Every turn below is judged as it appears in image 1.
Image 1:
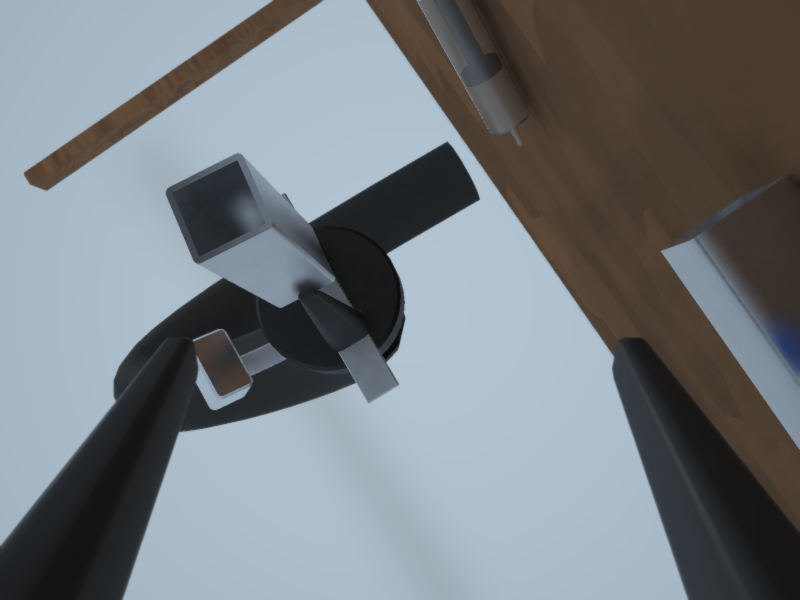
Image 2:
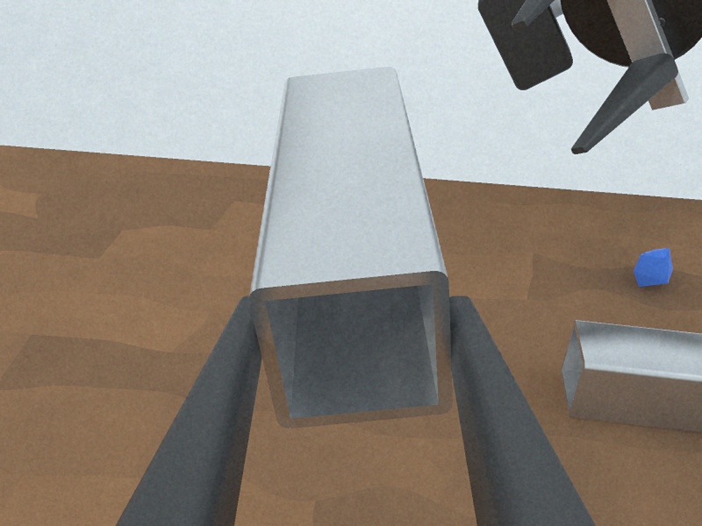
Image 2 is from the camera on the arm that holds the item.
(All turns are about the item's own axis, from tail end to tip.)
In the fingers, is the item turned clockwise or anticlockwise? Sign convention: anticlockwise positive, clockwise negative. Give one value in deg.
-6
